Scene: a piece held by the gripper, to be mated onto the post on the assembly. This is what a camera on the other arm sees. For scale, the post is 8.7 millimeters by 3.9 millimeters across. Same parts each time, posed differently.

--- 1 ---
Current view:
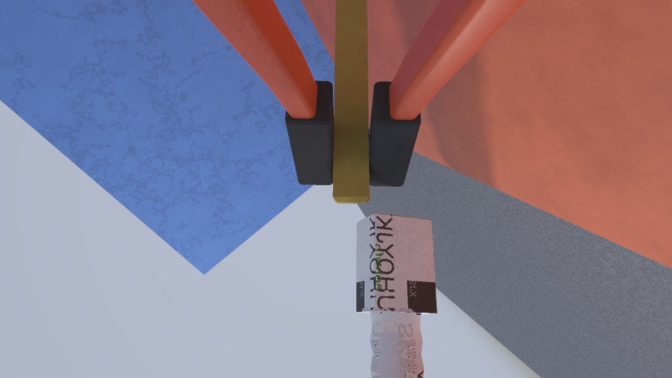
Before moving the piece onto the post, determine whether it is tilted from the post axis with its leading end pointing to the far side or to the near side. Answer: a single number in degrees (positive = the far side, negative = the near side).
4

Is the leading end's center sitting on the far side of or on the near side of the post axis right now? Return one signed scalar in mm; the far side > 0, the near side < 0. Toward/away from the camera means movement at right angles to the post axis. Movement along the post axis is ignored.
4.6
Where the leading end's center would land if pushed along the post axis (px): (392, 206)
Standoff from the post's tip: 3.7 mm

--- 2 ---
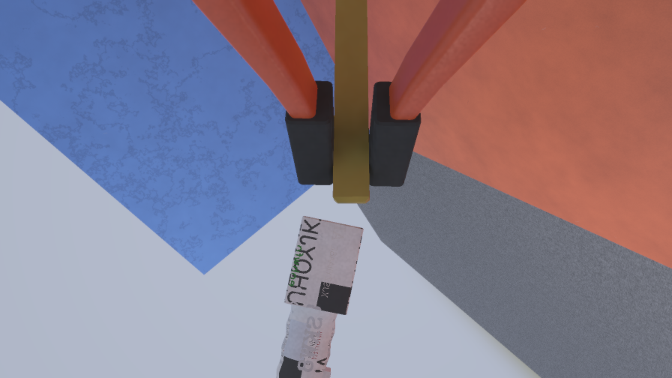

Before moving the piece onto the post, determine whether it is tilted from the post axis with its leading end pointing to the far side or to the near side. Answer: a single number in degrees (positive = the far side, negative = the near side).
-10

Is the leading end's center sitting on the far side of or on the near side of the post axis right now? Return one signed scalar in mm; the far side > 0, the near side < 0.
9.1
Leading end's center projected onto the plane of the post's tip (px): (332, 210)
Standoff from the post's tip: 2.9 mm
